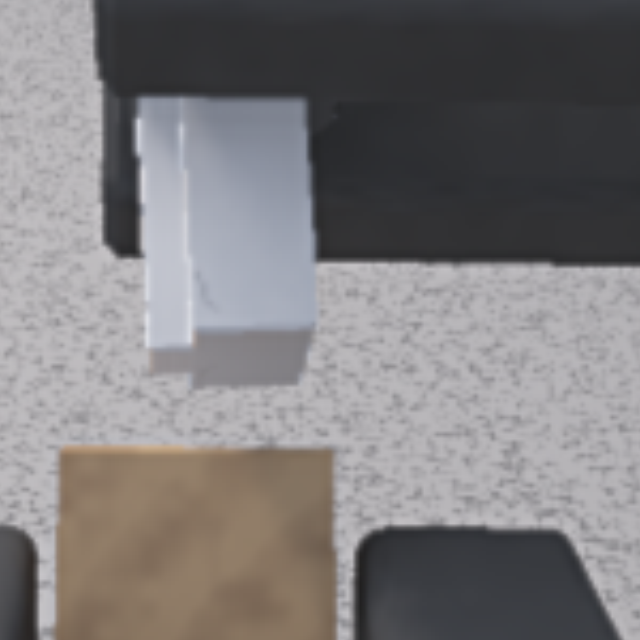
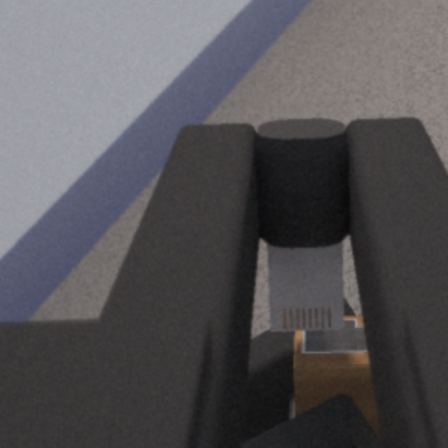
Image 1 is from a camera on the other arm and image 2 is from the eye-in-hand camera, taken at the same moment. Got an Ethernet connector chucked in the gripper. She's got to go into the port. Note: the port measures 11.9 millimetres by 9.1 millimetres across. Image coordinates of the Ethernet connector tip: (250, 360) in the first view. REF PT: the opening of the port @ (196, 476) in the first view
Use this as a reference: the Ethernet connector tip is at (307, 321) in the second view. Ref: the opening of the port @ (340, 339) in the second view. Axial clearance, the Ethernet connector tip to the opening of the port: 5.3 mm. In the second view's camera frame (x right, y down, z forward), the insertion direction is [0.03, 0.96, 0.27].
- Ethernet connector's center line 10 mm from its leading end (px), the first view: (240, 189)
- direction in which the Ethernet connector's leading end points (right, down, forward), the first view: [0.05, 0.97, -0.23]
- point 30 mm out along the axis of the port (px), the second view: (337, 169)
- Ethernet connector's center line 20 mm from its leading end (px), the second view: (303, 203)
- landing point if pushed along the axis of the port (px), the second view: (308, 350)
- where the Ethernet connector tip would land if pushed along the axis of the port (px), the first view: (250, 454)
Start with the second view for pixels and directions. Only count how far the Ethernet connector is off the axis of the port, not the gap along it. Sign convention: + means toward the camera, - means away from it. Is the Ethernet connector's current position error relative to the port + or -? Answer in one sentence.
The error is +.
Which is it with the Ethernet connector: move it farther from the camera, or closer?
Move it farther from the camera, 2.9 mm.
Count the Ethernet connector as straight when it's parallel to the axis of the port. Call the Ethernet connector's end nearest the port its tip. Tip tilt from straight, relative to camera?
3.1° toward the camera.
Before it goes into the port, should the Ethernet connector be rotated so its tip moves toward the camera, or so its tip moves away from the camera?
It should be rotated so its tip moves away from the camera.
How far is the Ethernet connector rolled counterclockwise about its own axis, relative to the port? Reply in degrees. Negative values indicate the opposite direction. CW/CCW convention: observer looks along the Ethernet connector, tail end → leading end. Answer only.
+1.4
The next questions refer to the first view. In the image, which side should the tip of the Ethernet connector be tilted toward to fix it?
Left
